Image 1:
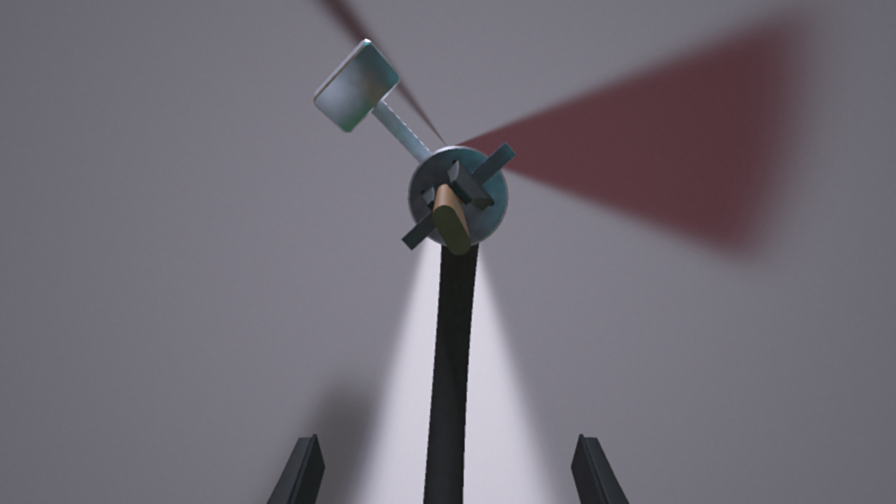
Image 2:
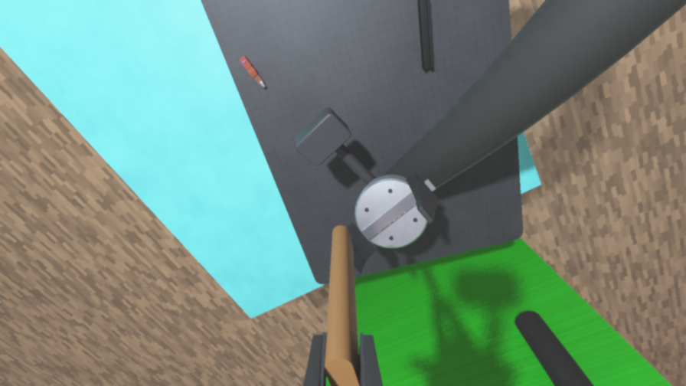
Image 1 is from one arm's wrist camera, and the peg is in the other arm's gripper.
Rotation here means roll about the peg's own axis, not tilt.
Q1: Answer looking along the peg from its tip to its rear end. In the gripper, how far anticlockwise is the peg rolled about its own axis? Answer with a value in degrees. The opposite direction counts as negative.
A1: -14

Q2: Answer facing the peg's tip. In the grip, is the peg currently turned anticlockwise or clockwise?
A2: clockwise

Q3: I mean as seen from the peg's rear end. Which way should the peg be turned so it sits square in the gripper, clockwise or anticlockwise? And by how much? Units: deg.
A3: clockwise, 14°
